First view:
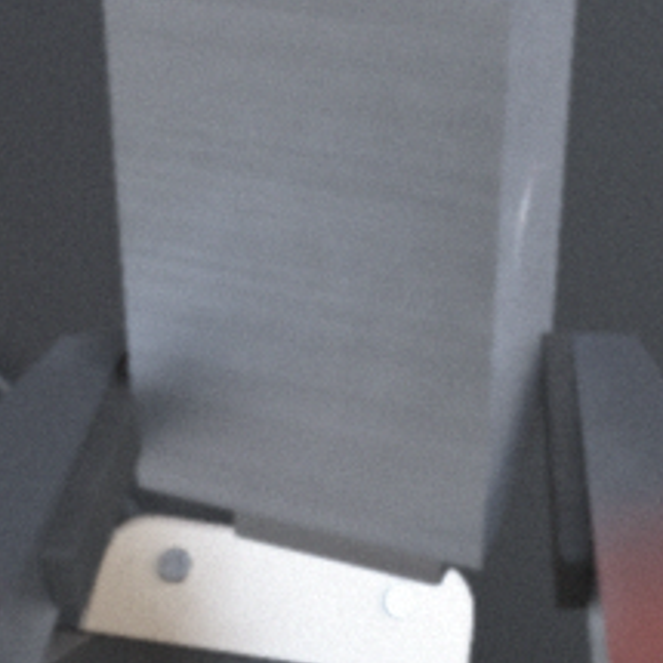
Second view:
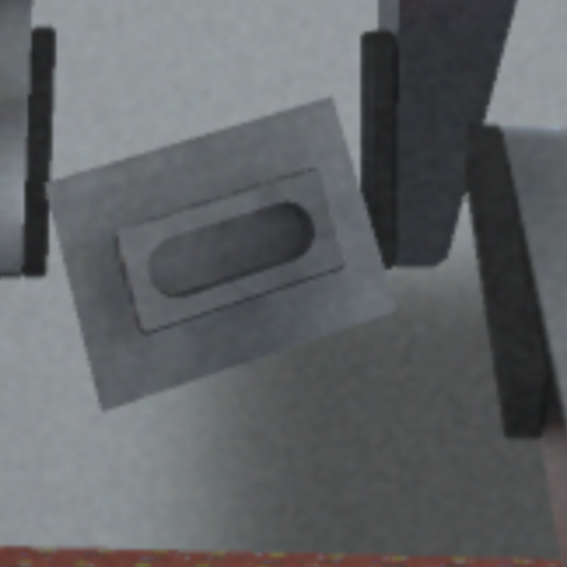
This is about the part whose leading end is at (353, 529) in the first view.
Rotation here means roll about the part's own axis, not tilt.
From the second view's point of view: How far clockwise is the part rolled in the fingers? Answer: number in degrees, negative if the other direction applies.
-16
